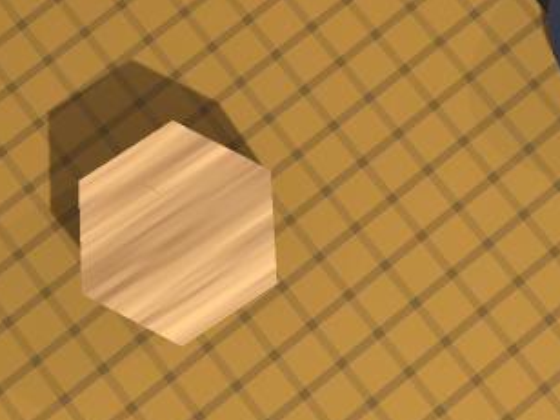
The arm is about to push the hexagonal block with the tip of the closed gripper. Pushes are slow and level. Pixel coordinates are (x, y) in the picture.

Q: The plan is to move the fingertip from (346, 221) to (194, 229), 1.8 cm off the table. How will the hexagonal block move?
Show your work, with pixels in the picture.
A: In the picture, it goes mostly left.
The center of mass is at (182, 229).
The push's line passes through the center of mass.
Pushing left, through the center of mass, slides it with almost no turn.
Answer: It slides along with almost no turn.
